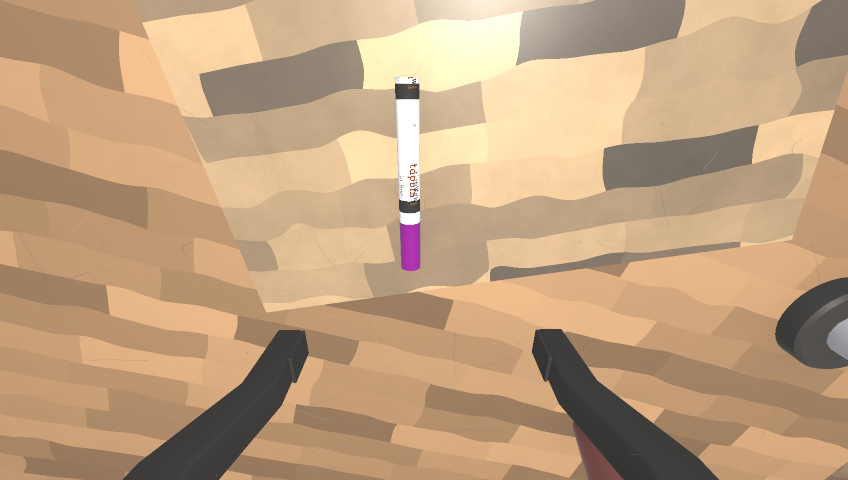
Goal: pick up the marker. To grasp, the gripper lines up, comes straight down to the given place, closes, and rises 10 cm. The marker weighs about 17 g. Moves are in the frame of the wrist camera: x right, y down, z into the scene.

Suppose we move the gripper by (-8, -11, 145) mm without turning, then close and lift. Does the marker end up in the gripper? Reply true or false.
false
